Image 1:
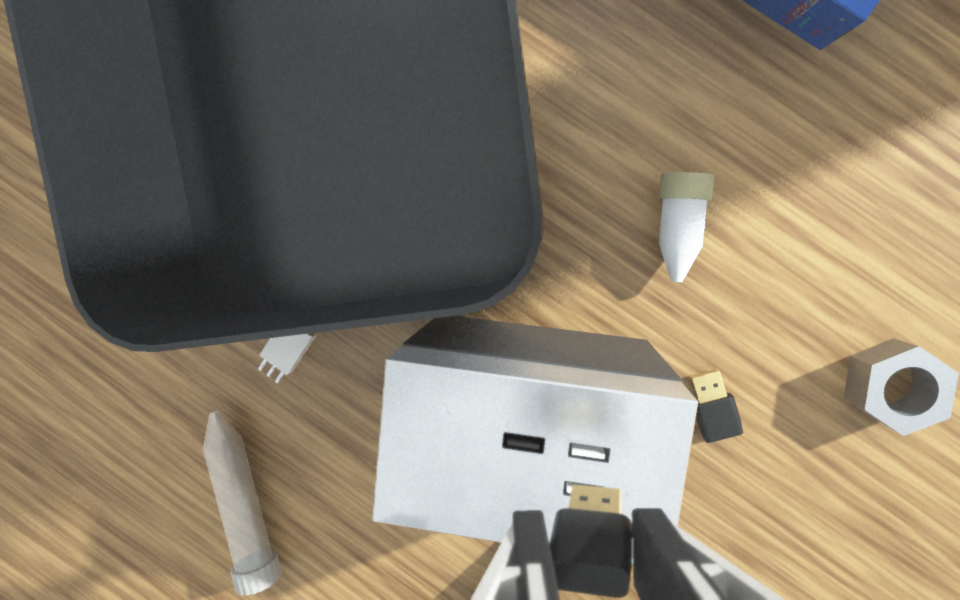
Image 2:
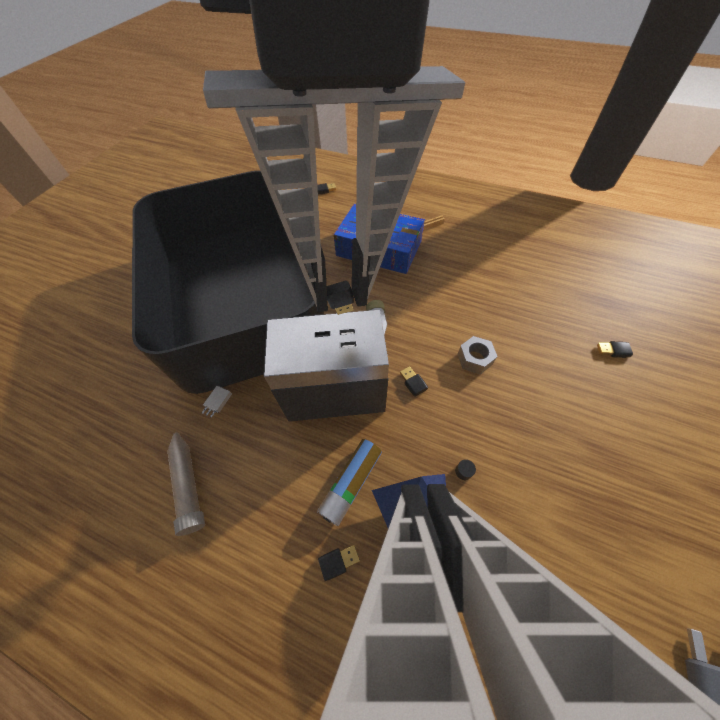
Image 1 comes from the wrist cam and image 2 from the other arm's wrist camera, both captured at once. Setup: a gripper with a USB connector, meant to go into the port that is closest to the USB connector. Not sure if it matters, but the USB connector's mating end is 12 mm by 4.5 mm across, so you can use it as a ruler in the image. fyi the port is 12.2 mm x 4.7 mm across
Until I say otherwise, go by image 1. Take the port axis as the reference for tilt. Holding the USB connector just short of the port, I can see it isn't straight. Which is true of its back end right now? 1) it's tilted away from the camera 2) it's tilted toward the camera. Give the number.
1

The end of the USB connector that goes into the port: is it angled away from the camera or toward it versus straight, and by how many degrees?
Toward the camera, 7°

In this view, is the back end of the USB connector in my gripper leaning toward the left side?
Yes

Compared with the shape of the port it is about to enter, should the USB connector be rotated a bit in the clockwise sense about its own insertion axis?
Yes
